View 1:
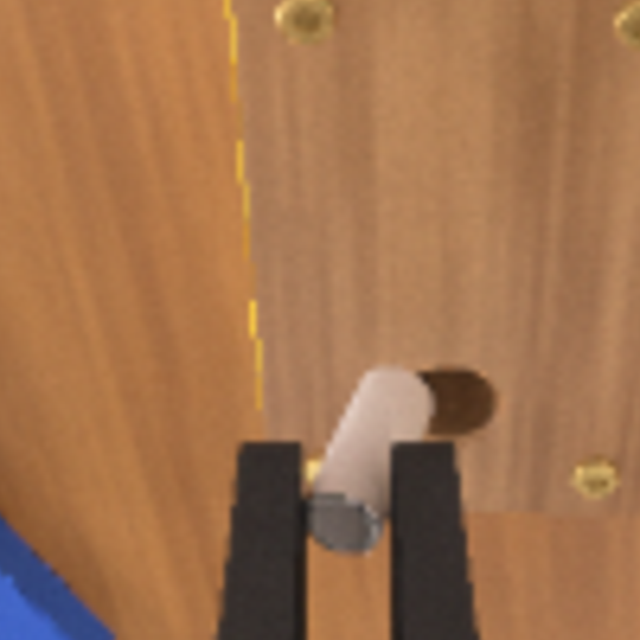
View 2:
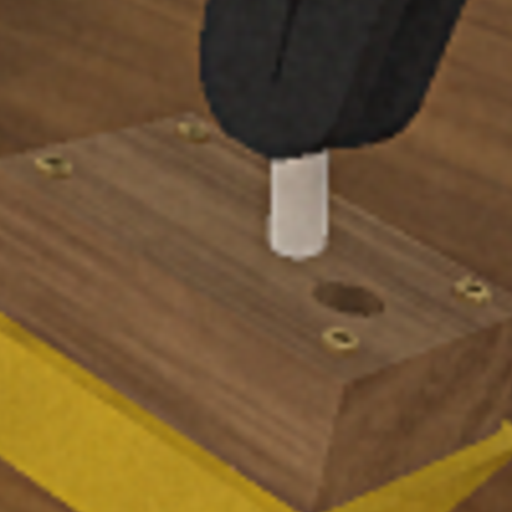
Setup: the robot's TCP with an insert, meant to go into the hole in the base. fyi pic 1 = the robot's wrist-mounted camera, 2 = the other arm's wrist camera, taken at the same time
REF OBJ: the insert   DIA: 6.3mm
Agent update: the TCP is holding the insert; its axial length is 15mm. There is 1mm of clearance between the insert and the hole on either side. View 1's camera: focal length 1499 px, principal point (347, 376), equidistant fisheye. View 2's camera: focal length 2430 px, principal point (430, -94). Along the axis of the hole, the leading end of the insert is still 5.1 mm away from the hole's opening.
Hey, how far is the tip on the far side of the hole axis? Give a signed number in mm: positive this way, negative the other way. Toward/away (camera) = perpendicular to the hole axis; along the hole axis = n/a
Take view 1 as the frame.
-5.5
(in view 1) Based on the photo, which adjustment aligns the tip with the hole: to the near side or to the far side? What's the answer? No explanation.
Far side
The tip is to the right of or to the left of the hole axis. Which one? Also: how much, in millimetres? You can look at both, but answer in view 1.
Left, 4.5 mm
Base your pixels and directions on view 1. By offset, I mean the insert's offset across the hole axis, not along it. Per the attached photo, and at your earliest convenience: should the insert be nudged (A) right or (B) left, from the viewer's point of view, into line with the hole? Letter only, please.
A
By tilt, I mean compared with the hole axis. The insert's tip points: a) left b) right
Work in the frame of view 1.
b
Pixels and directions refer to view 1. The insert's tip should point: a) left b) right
a
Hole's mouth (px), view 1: (448, 408)
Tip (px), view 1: (395, 398)
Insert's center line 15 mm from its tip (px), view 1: (340, 522)
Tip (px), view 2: (297, 241)
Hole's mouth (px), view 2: (349, 294)
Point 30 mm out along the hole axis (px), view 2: (410, 52)
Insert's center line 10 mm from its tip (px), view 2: (300, 165)
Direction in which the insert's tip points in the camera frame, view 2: [-0.05, 0.90, 0.44]
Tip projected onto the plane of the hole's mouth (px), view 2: (288, 281)
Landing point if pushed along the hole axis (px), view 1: (397, 357)
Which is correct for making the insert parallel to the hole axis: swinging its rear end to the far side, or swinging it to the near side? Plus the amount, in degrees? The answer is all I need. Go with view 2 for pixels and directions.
Far side, 10 deg
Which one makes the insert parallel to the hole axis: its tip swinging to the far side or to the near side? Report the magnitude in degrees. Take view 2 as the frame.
Near side, 10 deg
